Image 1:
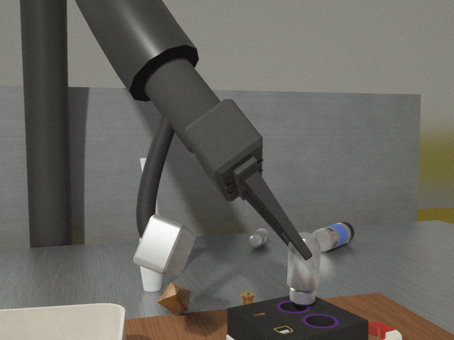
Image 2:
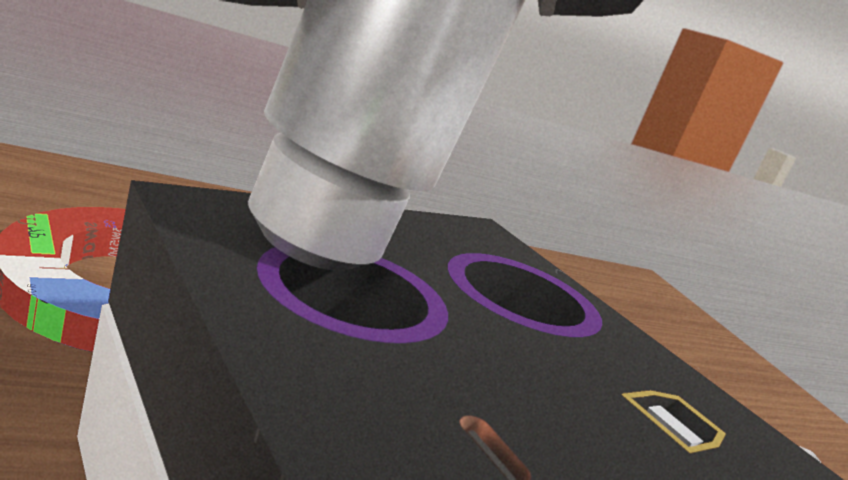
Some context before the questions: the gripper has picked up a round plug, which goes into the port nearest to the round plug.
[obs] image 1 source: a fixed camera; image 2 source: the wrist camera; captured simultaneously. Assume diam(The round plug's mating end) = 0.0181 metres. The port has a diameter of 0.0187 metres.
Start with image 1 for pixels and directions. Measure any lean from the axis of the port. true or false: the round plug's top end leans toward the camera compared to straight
true

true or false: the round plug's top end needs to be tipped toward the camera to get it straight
false

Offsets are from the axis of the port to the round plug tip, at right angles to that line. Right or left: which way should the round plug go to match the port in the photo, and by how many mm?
Left, 6.1 mm

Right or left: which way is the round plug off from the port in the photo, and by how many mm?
Right, 6.1 mm

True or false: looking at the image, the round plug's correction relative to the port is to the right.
False

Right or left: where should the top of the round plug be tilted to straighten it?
left

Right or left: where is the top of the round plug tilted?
right

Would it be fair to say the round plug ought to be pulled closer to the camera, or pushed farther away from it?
pulled
